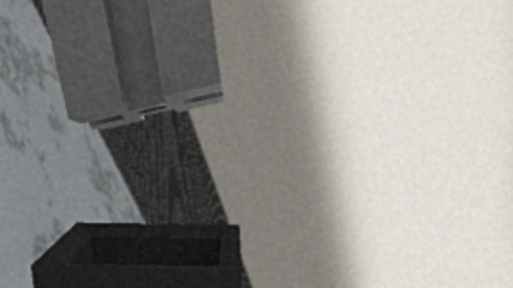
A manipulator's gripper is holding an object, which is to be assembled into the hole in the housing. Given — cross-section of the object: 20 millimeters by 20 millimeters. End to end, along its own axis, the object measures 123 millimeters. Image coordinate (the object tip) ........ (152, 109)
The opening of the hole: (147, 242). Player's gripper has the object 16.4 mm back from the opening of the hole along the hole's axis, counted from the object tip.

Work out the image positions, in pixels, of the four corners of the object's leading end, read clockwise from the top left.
(68, 119), (221, 83), (223, 101), (99, 130)
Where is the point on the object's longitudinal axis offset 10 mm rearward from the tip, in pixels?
(138, 25)
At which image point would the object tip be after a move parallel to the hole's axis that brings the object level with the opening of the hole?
(154, 230)
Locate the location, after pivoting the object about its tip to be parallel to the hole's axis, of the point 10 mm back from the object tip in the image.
(151, 22)
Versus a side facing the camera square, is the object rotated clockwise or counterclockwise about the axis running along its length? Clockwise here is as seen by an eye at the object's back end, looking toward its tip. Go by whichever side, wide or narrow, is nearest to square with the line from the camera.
clockwise
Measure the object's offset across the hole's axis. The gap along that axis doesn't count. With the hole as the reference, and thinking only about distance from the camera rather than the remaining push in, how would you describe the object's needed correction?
Closer to the camera
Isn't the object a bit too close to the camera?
No
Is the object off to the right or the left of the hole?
It's off to the right.
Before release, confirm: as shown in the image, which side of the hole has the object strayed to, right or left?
Right
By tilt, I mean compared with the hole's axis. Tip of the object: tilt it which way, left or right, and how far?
10° to the left
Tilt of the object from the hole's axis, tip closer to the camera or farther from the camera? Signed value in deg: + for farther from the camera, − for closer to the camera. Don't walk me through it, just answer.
-9
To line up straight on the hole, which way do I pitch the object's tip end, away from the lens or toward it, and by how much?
Away from the lens, 9°
